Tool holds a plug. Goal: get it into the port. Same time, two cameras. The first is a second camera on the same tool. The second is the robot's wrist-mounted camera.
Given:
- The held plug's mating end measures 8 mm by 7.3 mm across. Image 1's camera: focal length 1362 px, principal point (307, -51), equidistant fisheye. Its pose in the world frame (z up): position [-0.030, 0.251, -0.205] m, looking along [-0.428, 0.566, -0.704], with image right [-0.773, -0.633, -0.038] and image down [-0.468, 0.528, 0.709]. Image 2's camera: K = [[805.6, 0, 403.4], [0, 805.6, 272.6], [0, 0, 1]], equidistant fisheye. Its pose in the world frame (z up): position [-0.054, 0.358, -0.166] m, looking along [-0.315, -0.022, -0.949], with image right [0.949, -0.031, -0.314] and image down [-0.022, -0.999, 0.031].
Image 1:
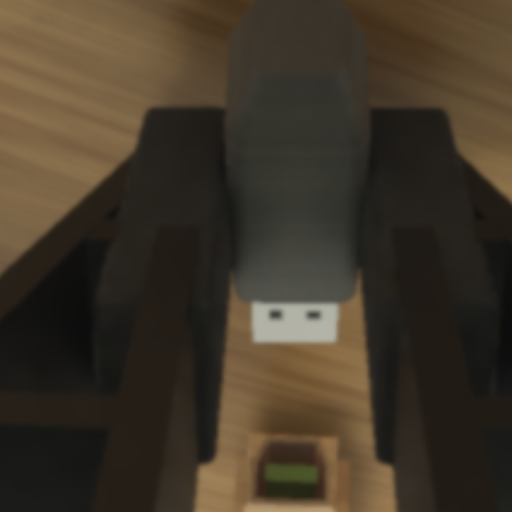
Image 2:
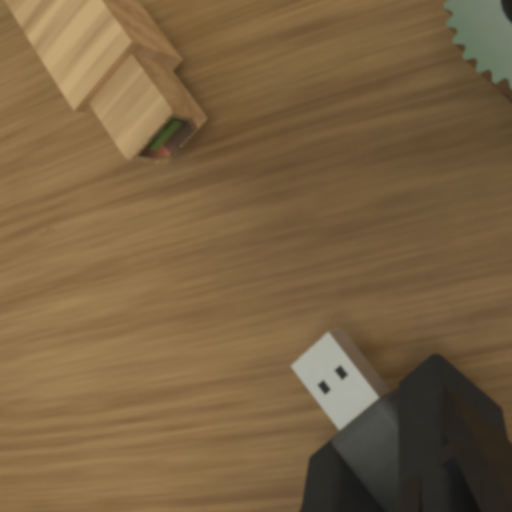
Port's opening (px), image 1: (291, 470)
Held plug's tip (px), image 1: (294, 311)
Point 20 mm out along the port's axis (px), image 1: (292, 403)
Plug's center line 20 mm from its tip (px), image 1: (296, 199)
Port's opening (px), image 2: (168, 139)
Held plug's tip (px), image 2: (319, 344)
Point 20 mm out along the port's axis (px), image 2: (237, 234)
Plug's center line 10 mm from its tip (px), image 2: (361, 399)
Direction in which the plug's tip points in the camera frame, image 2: [-0.61, -0.77, 0.18]
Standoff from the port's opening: 41.0 mm
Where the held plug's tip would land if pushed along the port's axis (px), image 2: (168, 140)
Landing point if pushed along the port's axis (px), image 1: (292, 469)

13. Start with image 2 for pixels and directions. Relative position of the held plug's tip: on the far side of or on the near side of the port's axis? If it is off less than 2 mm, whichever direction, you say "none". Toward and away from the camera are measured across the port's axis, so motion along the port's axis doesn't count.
none

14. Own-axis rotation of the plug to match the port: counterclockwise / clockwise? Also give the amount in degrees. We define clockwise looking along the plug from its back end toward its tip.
2.4° clockwise

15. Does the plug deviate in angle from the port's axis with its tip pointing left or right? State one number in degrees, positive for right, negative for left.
0.0

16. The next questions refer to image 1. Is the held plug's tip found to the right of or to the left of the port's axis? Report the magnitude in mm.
0.1 mm right

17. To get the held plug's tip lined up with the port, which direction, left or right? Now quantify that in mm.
0.1 mm left
